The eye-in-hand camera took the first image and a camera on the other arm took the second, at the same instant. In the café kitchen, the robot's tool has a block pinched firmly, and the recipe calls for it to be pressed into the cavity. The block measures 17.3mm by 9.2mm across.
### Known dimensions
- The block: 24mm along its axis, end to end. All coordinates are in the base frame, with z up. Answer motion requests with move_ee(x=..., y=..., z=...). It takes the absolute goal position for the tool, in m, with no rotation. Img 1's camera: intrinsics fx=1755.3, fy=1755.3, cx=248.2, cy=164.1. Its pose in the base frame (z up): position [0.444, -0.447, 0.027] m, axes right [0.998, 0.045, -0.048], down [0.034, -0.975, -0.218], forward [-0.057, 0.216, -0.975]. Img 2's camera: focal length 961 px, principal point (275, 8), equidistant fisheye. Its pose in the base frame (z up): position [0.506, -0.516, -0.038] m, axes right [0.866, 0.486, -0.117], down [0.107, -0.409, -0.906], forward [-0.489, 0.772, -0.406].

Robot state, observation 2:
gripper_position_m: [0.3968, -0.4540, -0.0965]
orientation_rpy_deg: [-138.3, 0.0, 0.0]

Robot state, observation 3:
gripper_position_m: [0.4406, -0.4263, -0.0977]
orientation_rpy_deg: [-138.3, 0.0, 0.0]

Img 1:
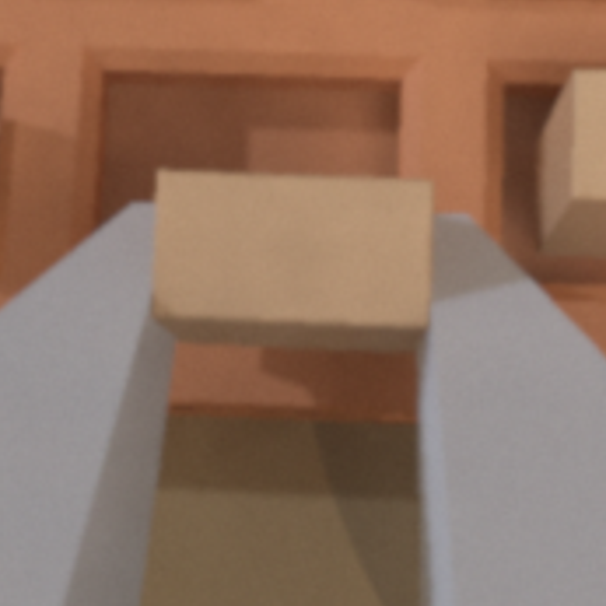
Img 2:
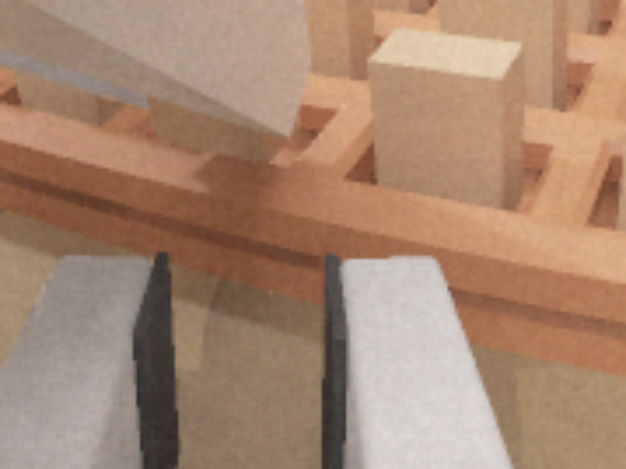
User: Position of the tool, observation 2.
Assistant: [0.3968, -0.4540, -0.0965]
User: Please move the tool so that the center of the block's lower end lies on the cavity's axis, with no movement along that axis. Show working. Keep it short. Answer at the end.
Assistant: Now at [0.4406, -0.4263, -0.0977]
Move by [-0.0047, 0.0098, 0.0000]
x: 0.4406 - 0.0047 = 0.4359
y: -0.4263 + 0.0098 = -0.4165
z: -0.0977 + 0.0000 = -0.0977
Final answer: move_ee(x=0.4359, y=-0.4165, z=-0.0977)
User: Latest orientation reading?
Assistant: [-138.3, 0.0, 0.0]
